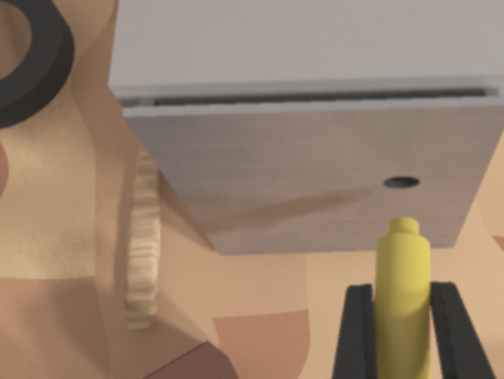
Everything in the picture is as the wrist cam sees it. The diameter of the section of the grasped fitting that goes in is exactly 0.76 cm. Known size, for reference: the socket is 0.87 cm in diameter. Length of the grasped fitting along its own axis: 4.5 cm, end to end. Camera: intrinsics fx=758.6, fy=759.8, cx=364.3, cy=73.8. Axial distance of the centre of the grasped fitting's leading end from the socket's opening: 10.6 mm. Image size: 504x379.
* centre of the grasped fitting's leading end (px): (403, 223)
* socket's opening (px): (401, 182)
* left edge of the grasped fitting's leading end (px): (387, 223)
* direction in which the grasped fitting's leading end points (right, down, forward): [0.04, -0.79, 0.61]
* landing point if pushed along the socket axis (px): (400, 182)
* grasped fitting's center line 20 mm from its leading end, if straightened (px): (407, 307)

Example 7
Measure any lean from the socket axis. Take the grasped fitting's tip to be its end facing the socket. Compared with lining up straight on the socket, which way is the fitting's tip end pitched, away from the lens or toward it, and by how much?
Away from the lens, 11°

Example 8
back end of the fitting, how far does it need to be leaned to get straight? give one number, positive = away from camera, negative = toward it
+11°

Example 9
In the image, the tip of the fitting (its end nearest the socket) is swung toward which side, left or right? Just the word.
right

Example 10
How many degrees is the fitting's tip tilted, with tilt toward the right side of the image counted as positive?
4°
